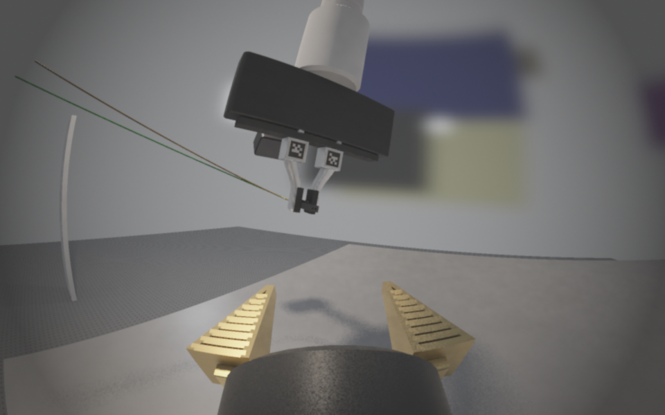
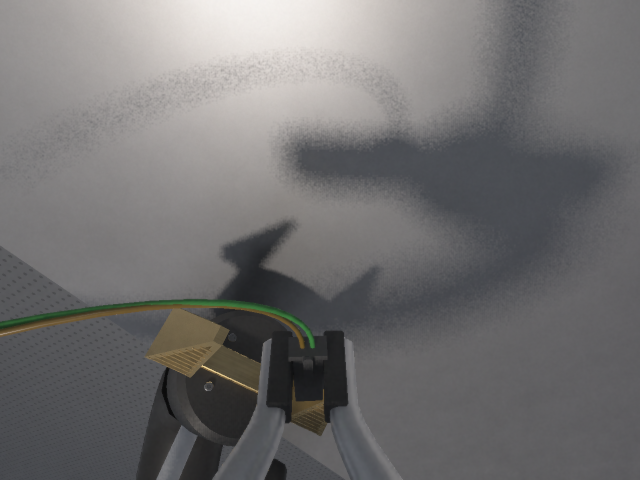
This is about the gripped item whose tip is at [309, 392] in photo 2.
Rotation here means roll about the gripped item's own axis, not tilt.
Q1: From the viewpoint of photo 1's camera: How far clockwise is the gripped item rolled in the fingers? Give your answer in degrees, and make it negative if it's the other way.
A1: 2
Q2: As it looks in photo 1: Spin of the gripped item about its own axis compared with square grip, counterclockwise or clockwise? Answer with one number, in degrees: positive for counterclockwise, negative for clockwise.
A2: -2
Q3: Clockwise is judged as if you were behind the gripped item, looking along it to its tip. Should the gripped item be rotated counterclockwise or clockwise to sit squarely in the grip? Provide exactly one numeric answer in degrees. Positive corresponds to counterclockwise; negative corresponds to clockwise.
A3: -2
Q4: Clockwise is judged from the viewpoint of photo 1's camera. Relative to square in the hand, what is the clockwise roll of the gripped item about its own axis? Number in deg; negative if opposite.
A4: 2
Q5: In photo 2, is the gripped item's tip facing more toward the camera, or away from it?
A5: Away
